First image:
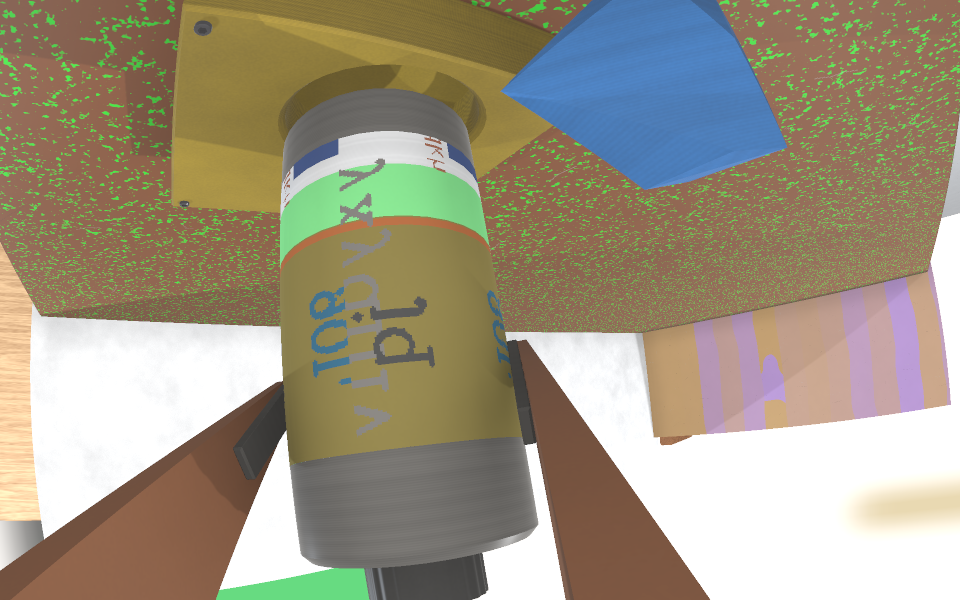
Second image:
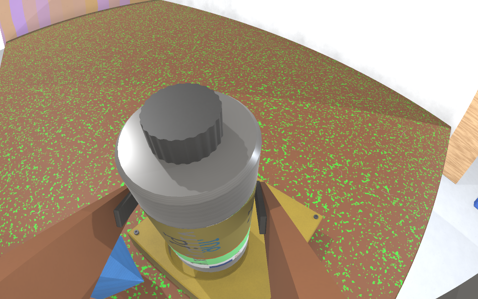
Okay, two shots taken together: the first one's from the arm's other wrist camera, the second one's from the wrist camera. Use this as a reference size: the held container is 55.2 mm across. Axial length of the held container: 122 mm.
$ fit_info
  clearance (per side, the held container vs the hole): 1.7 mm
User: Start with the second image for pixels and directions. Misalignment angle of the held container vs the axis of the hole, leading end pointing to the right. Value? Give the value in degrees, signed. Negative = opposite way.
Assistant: 5
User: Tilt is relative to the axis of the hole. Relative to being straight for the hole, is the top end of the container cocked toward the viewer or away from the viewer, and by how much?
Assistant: Toward the viewer, 9°
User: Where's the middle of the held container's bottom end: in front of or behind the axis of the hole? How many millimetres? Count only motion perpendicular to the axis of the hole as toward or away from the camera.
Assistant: behind, 1.1 mm
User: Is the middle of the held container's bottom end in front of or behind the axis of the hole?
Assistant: behind
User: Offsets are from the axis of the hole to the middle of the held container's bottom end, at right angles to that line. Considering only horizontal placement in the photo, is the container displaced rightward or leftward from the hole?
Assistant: It's displaced rightward.
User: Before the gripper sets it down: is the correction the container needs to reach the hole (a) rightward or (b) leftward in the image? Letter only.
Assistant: b
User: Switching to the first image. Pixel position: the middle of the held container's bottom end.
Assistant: (376, 148)
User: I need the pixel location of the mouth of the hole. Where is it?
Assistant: (382, 126)
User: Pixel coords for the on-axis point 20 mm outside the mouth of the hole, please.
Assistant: (383, 187)
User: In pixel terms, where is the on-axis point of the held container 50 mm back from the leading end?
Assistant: (389, 305)
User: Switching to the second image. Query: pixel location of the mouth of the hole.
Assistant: (206, 241)
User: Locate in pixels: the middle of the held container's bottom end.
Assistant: (210, 235)
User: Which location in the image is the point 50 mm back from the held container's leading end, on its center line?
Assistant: (202, 206)
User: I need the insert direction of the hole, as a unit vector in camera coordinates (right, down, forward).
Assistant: [-0.10, 0.73, 0.67]
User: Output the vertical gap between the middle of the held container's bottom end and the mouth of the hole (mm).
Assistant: 6.4 mm
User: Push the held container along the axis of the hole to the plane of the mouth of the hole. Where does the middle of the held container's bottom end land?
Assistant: (210, 239)
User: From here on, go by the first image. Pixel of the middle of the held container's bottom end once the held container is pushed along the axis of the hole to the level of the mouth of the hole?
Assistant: (376, 130)
